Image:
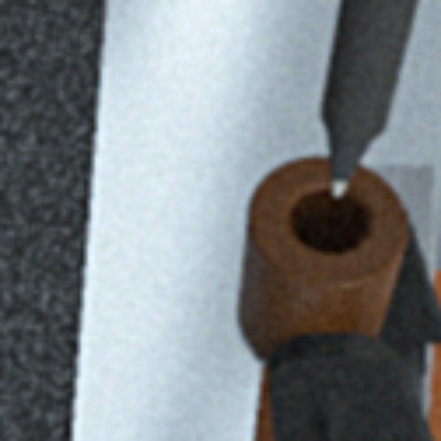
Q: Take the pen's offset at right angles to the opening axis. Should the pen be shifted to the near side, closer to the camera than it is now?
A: No
